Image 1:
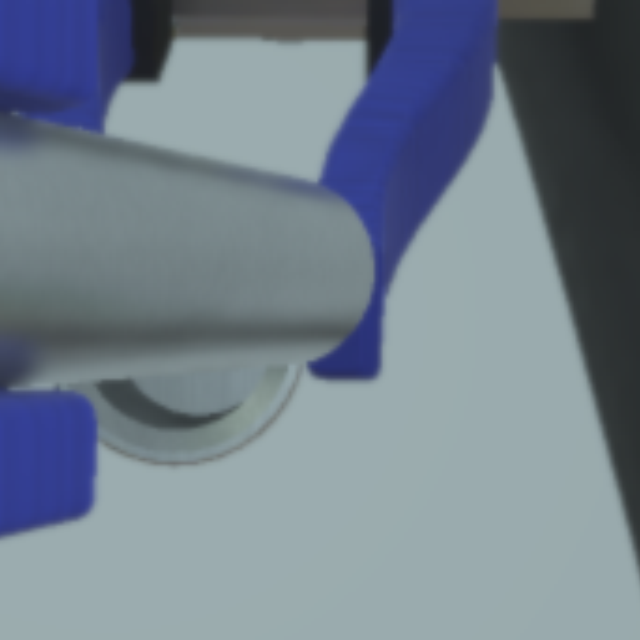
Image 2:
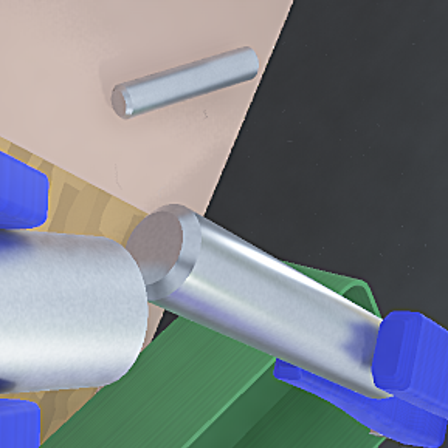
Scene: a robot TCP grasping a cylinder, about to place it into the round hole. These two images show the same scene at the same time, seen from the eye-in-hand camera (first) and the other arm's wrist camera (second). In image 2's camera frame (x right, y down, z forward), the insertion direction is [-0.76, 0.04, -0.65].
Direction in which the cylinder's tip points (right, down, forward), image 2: [-0.72, -0.23, -0.66]
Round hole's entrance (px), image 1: [174, 334]
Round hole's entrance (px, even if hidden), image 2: [95, 311]
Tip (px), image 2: [152, 247]
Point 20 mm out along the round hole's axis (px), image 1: [155, 335]
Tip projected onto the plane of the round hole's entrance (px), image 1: [289, 273]
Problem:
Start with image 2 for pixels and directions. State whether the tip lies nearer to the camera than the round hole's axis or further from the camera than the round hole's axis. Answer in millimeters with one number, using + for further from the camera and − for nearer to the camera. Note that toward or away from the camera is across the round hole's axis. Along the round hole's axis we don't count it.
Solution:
-5.2
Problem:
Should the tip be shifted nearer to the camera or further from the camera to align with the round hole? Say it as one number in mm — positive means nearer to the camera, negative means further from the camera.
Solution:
-5.2
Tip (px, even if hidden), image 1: [287, 271]
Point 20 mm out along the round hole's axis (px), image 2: [178, 312]
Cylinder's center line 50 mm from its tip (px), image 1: [59, 255]
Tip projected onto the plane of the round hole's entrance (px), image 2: [120, 245]
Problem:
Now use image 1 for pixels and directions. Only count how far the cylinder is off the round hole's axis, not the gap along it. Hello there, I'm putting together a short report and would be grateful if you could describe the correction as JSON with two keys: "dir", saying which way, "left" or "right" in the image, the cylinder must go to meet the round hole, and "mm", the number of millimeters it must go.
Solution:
{"dir": "left", "mm": 10.5}
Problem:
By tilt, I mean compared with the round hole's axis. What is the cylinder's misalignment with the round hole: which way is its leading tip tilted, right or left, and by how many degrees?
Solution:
Right, 16 degrees
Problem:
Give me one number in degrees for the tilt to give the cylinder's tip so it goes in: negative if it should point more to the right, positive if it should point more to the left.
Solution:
+16°
